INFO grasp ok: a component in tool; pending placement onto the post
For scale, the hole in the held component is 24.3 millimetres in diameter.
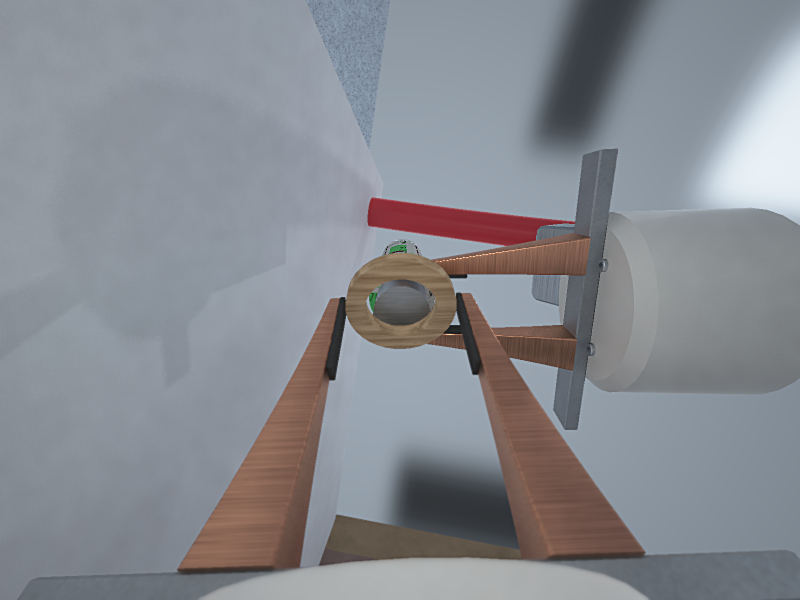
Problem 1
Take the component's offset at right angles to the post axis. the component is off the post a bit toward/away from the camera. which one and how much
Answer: toward, 9.2 mm

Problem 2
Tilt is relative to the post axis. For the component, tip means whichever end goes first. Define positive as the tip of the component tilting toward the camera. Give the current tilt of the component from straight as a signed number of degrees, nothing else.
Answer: 20

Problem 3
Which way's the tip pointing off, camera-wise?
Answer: Toward the camera.
